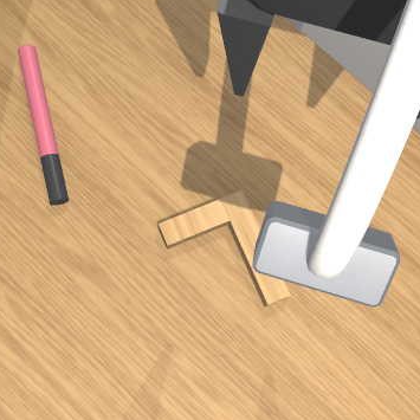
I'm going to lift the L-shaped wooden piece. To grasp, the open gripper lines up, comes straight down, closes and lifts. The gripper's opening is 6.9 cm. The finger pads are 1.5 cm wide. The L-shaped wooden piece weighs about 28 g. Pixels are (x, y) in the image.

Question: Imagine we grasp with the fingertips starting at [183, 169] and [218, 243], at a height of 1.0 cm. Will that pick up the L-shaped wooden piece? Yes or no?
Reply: Yes
